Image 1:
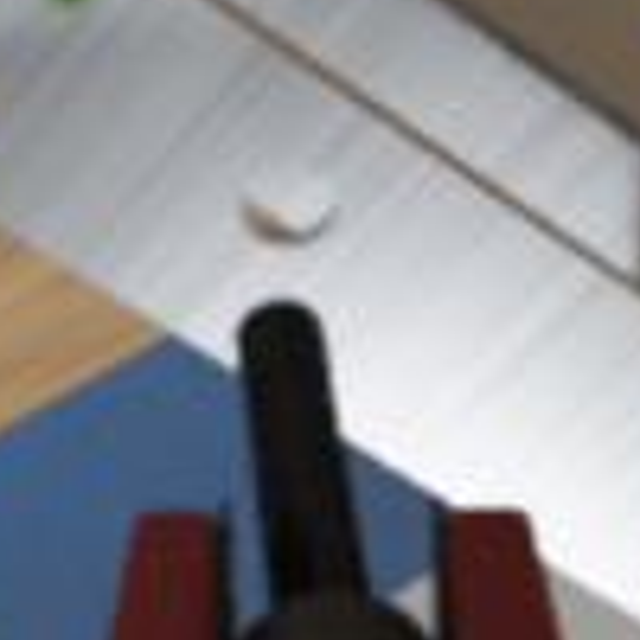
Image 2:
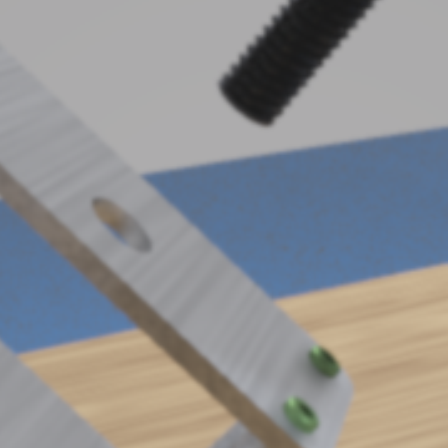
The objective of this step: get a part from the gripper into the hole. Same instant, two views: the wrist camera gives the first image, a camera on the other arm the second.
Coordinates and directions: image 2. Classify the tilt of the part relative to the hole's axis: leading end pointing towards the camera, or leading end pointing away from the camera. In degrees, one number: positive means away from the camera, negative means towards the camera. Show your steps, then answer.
Leading end at (244, 104)
10 mm back along its center line: (301, 37)
If it were straight, that would be at (305, 38)
The difference has a component of 1.4 px towards the camera
At about 1.49 px/mm, that's 1.4 / 1.49 = 0.9 mm
Its back end leans asin(0.9 / 10) = 5° that way, so its leading end points away from the camera
=> +5
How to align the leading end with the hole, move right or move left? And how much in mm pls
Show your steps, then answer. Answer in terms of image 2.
Leading end at (244, 104), hole at (122, 224)
Gap along the axis ≈ 20.1 mm
Pushed straight in, it lands at (128, 230)
Its miss has a component of 8.0 px right
Scale that way ≈ 8.72 px/mm
Offset = 8.0 / 8.72 = 0.9 mm
=> 0.9 mm left
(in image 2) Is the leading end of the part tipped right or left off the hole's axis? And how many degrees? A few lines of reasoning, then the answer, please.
Leading end at (244, 104)
10 mm back along its center line: (301, 37)
If it were straight, that would be at (305, 38)
The difference has a component of 4.5 px left
At about 9.21 px/mm, that's 4.5 / 9.21 = 0.5 mm
Its back end leans asin(0.5 / 10) = 3° that way, so its leading end points right
=> 3° right
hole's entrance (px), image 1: (288, 207)
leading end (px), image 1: (279, 333)
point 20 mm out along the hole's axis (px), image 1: (287, 339)
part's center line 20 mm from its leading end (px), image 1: (301, 475)
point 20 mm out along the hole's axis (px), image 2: (237, 99)
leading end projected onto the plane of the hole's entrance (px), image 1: (281, 201)
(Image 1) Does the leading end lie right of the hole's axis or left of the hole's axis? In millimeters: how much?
0.7 mm left
